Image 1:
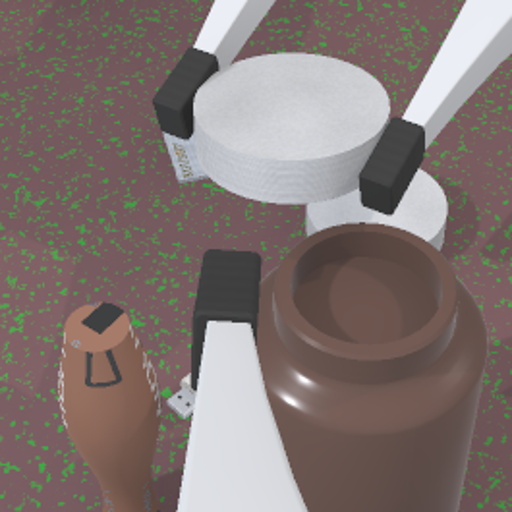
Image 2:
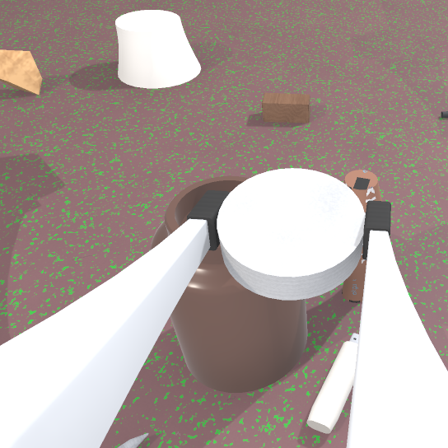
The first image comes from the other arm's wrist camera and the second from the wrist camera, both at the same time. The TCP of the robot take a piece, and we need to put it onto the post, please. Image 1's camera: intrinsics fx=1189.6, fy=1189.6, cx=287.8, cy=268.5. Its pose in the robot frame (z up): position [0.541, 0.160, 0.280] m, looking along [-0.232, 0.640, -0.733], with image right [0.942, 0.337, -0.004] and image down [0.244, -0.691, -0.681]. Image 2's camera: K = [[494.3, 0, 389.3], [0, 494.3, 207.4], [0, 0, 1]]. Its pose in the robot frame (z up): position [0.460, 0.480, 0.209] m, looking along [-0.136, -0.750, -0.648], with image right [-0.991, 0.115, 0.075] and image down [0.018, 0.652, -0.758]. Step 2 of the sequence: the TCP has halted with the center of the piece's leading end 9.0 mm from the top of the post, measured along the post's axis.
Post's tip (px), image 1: (366, 285)
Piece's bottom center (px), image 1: (291, 146)
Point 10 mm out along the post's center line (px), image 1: (368, 254)
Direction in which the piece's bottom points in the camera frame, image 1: [0.00, 0.76, 0.65]
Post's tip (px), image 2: (222, 207)
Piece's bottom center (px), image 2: (293, 241)
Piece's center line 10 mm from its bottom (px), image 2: (293, 221)
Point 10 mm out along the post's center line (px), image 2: (218, 186)
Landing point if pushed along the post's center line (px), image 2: (295, 260)
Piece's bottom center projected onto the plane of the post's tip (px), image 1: (291, 174)
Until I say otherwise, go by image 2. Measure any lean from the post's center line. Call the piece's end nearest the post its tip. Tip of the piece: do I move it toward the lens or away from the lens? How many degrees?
Toward the lens, 6°
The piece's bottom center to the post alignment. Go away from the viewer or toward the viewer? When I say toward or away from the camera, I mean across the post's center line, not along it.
Away
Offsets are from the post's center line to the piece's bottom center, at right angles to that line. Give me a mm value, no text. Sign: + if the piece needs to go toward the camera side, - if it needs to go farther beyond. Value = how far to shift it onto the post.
-33.0
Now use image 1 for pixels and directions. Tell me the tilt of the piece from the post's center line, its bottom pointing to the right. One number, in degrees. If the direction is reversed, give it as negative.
0
